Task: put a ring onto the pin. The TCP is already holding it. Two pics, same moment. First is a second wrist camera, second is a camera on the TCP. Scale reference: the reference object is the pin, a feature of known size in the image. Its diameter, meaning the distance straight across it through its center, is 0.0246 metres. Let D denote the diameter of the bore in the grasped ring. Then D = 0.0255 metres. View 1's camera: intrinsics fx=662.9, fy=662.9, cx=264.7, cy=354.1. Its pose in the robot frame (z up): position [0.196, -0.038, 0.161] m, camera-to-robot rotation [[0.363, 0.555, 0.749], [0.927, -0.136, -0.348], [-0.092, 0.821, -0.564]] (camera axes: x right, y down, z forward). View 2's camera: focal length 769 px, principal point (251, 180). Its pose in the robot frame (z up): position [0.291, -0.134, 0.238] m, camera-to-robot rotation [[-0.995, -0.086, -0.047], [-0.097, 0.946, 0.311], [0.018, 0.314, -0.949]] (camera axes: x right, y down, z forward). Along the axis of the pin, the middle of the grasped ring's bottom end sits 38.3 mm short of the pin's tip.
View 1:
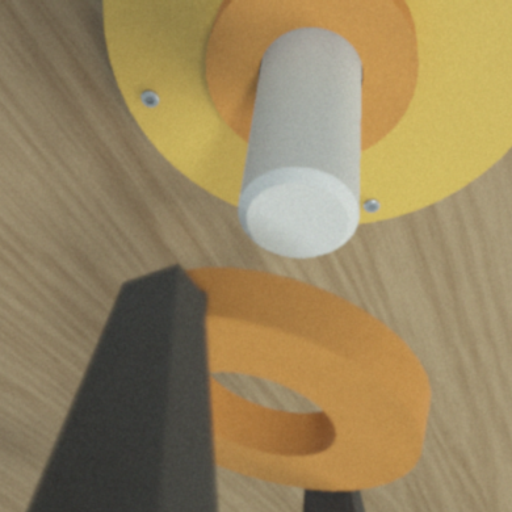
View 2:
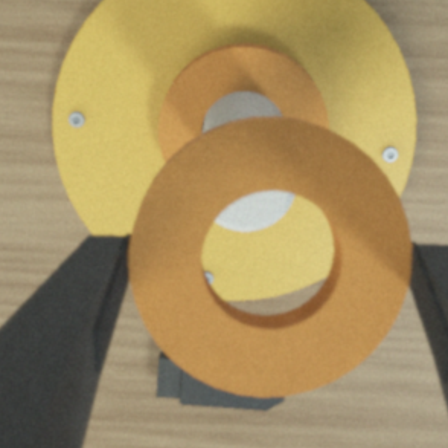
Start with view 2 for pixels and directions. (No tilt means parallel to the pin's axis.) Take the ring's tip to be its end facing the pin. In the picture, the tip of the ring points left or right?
left

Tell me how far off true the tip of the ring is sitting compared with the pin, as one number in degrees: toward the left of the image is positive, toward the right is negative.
4°

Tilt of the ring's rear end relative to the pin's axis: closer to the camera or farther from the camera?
Closer

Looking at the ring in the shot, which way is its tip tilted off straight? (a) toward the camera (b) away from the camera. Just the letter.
b
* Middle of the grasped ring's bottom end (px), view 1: (272, 372)
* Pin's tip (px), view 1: (297, 222)
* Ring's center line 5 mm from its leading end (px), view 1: (263, 397)
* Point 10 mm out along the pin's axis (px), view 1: (294, 259)
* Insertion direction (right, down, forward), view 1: [0.09, -0.82, 0.56]
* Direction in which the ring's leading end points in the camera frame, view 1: [0.28, -0.81, 0.52]
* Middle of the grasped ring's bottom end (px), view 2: (267, 250)
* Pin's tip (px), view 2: (245, 186)
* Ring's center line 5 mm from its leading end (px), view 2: (270, 256)
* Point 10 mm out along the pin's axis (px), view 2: (246, 200)
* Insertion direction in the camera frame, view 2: [-0.02, -0.31, 0.95]
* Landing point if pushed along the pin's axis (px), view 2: (261, 185)
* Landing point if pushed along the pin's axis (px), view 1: (288, 209)
